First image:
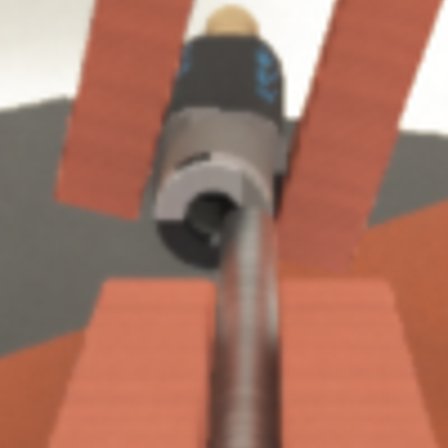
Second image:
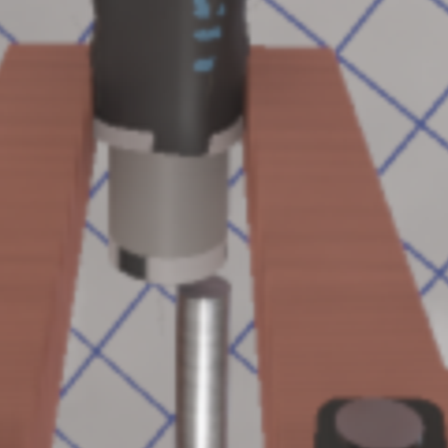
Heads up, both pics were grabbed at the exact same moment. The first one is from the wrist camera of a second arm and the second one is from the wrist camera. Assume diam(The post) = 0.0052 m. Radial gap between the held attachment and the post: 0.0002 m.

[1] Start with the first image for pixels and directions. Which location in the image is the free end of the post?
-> [248, 232]

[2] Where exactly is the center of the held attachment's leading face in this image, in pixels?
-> [213, 217]

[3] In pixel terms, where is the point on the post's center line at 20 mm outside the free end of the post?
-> [250, 166]

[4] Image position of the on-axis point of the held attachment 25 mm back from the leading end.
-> [221, 133]

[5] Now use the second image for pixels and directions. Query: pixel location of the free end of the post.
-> [203, 286]

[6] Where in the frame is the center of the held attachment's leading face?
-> [168, 255]

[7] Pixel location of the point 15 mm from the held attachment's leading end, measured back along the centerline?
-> [169, 106]

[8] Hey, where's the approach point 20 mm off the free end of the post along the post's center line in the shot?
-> [206, 84]

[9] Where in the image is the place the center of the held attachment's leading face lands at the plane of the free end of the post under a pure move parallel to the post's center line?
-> [167, 283]

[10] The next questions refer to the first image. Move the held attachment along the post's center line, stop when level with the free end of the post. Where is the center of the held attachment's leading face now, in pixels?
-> [212, 227]

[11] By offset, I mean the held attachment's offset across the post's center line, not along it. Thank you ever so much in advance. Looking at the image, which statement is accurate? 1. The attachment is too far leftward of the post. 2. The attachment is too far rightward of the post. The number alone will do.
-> 1

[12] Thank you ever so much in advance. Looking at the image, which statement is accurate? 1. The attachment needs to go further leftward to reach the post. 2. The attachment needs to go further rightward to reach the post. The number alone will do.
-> 2

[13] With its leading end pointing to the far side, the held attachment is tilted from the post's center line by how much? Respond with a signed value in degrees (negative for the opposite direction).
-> 2

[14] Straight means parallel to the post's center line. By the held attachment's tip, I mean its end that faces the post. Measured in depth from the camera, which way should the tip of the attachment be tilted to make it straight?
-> Toward the camera

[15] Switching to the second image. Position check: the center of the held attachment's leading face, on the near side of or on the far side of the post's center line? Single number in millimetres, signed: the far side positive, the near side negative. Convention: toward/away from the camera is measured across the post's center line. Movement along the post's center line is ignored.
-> 0.5
